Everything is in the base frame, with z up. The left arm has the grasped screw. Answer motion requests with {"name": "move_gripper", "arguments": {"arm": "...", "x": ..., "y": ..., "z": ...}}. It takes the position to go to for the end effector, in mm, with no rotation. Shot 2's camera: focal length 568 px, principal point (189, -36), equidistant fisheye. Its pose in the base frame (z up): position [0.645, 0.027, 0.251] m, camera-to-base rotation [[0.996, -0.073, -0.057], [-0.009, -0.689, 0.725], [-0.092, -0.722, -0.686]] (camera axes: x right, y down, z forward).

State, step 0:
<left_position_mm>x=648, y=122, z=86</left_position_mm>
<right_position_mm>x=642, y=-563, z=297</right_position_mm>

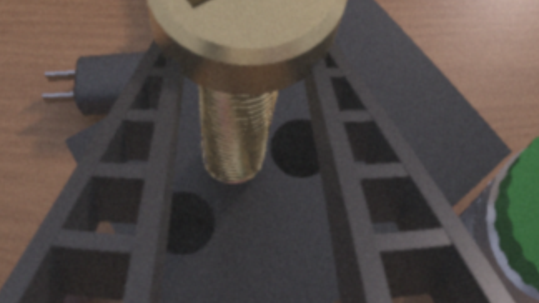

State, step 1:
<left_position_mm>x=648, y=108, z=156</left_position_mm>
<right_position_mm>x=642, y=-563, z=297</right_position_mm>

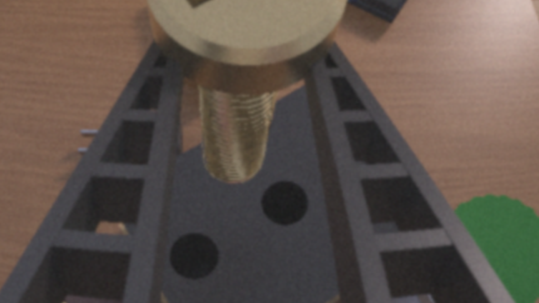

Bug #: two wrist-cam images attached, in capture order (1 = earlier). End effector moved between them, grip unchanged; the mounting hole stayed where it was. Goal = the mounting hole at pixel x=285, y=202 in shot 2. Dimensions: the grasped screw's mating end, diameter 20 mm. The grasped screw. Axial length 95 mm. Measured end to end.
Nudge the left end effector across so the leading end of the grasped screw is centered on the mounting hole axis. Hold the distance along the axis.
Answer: {"name": "move_gripper", "arguments": {"arm": "left", "x": 674, "y": 113, "z": 155}}
